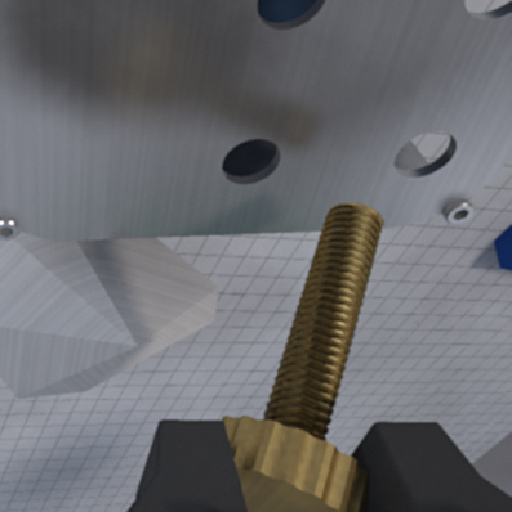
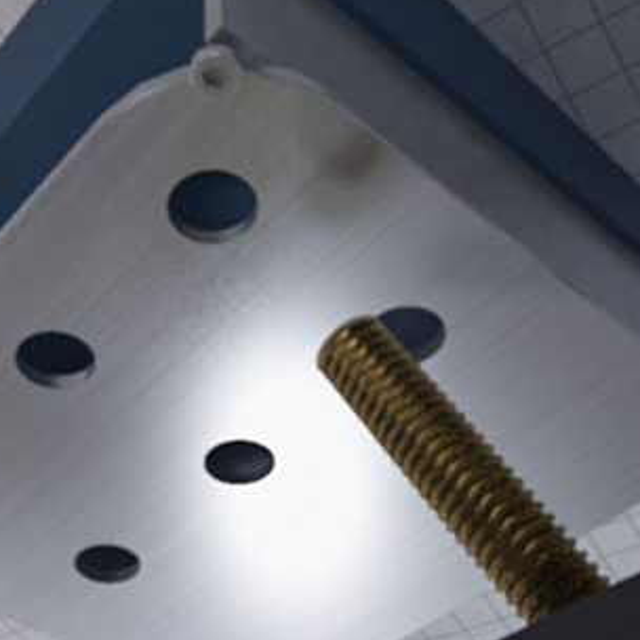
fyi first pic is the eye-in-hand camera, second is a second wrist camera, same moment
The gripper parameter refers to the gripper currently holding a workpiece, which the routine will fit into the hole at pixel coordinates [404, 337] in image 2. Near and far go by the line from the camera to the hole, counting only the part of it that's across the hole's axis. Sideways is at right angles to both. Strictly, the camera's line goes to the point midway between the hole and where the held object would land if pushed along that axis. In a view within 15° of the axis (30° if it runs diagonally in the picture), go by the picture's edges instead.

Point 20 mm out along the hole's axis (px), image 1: (280, 227)
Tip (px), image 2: (346, 342)
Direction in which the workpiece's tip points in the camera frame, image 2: [-0.50, -0.67, 0.55]
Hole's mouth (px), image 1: (251, 162)
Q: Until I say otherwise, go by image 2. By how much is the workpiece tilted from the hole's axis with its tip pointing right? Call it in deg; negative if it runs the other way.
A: -28
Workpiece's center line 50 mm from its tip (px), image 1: (285, 455)
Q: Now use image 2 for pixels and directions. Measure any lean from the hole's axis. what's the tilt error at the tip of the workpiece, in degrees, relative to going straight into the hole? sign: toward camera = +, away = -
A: +15°
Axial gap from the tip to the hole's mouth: 14.7 mm
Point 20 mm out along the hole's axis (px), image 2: (425, 445)
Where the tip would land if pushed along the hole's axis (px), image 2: (336, 265)
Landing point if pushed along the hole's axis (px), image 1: (327, 171)
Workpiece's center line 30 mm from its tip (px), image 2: (508, 532)
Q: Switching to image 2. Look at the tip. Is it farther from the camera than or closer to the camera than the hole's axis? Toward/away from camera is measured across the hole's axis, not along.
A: Closer
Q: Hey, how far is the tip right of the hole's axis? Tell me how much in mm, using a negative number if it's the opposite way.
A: -7.4
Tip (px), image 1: (354, 218)
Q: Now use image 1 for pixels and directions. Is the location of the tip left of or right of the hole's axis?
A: Right
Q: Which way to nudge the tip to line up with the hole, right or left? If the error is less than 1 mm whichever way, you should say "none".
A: Left
